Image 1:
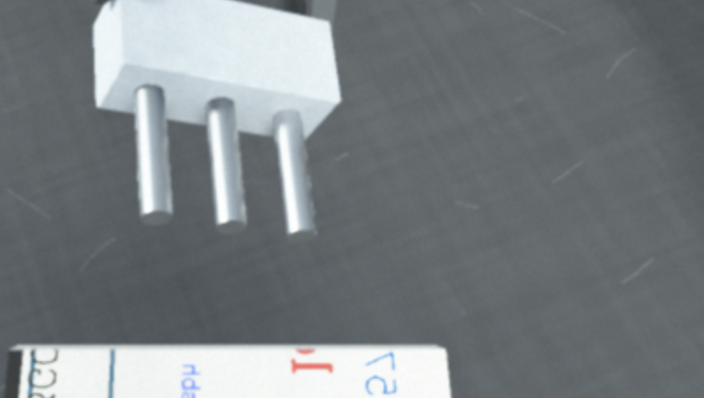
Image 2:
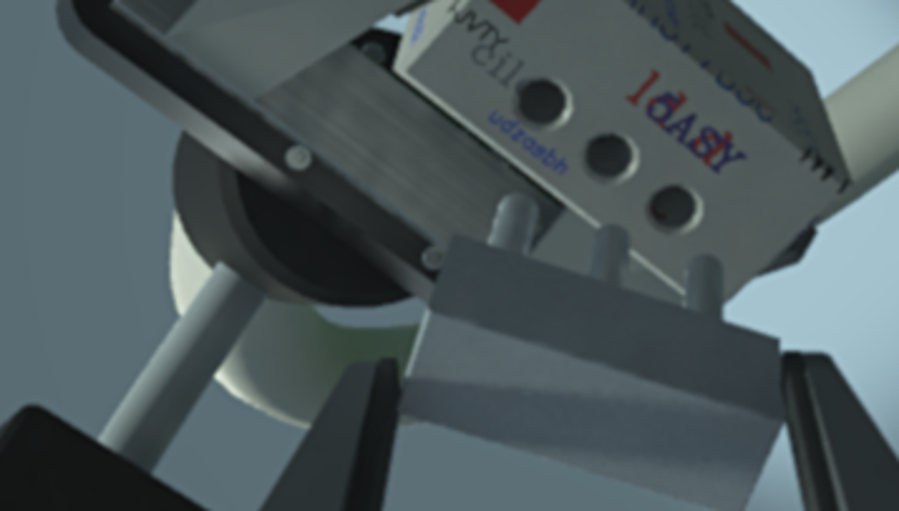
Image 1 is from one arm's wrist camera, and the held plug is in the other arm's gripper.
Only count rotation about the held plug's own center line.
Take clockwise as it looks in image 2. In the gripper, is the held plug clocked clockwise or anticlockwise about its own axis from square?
clockwise
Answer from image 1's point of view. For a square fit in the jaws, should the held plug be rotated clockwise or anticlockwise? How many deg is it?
19 degrees clockwise
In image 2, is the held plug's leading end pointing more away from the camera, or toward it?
away
